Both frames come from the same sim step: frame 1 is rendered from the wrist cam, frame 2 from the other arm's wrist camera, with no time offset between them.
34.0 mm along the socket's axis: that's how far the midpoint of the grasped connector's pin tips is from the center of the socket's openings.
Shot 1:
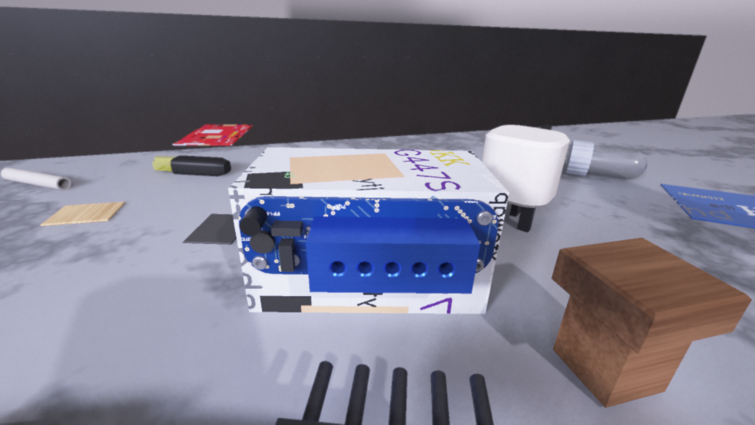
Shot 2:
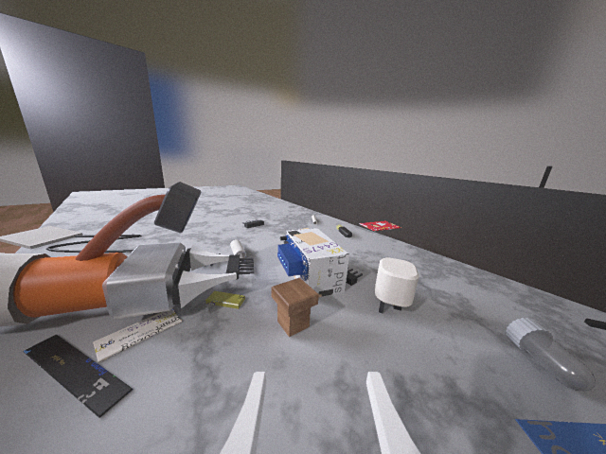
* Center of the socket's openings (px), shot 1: x=392, y=269
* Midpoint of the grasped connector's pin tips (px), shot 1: x=400, y=372
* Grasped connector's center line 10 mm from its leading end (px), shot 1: x=397, y=416
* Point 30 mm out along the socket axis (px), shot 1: x=399, y=348
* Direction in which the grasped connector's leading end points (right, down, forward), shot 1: [0.10, -0.41, 0.91]
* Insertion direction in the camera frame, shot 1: [-0.01, -0.43, 0.90]
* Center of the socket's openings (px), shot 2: x=282, y=259
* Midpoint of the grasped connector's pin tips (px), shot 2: x=253, y=265
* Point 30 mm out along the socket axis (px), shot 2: x=257, y=262
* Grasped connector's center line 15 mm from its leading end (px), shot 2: x=239, y=265
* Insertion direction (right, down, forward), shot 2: [0.93, -0.06, 0.36]
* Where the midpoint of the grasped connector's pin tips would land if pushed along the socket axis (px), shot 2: x=282, y=261
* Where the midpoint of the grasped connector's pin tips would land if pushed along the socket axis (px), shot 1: x=391, y=276
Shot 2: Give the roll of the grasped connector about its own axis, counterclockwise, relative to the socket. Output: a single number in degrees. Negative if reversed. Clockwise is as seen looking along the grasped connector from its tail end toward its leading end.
1
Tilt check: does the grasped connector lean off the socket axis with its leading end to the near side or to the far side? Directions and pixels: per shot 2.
Near side
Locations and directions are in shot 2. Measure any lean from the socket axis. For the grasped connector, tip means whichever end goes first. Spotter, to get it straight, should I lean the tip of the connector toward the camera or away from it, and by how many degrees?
Away from the camera, 5°
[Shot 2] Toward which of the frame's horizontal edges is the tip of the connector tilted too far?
Toward the bottom edge
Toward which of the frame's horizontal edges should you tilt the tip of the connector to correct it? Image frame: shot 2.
Toward the top edge
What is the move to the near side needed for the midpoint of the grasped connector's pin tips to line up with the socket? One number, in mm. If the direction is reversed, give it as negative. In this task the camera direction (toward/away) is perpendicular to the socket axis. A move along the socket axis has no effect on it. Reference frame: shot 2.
1.3
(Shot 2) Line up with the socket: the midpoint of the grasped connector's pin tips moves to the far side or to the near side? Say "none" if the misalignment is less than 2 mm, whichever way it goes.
none
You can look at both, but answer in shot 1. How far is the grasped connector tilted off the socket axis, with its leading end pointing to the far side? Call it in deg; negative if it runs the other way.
2
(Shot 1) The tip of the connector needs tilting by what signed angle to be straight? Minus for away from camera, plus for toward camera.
+2°
